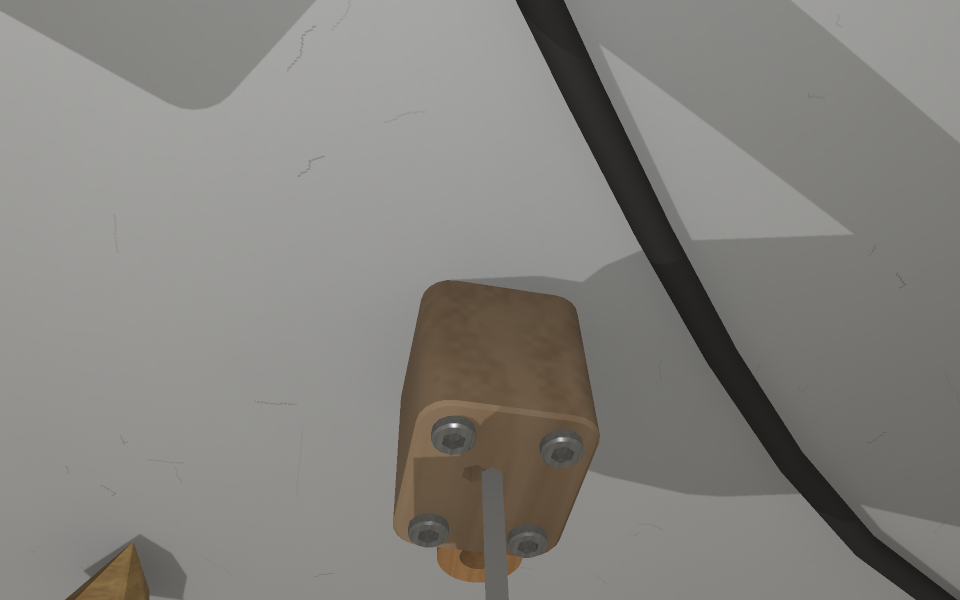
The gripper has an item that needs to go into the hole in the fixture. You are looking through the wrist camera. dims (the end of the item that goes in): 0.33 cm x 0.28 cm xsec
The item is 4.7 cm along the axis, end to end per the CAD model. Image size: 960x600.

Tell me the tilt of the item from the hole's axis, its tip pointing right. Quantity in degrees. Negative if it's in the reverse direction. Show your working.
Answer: Tip at [491, 474]
10 mm back along its center line: [494, 533]
If it were straight, that would be at [494, 531]
The difference has a component of 0.4 px left
At about 7.59 px/mm, that's 0.4 / 7.59 = 0.1 mm
Its rear end leans asin(0.1 / 10) = 1° that way, so its tip points right
Answer: 1

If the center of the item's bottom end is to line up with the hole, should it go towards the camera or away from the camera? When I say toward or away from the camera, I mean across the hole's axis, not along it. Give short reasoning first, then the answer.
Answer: Tip at [491, 474], hole at [474, 473]
Gap along the axis ≈ 4.2 mm
Pushed straight in, it lands at [490, 451]
Its miss has a component of 21.1 px towards the camera
Scale that way ≈ 4.7 px/mm
Offset = 21.1 / 4.7 = 4.5 mm
Answer: away

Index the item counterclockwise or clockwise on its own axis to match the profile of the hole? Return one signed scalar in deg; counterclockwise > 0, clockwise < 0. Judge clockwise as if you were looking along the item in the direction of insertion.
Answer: -13
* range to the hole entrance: 13.4 cm
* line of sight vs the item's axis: 50 deg
